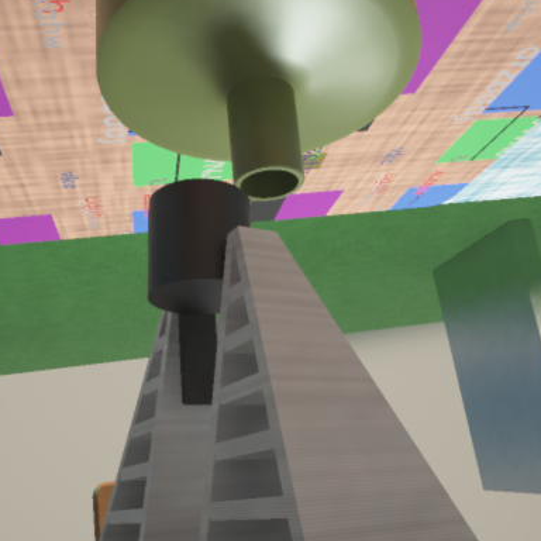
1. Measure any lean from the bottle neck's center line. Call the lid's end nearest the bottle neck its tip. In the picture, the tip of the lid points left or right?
right

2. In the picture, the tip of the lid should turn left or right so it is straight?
left

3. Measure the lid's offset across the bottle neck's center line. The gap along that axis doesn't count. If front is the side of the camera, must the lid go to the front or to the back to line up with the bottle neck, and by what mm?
To the back, 8.5 mm.

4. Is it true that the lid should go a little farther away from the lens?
Yes

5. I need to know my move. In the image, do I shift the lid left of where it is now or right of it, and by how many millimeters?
Right of it, 11.5 mm

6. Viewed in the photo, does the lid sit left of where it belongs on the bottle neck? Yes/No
Yes
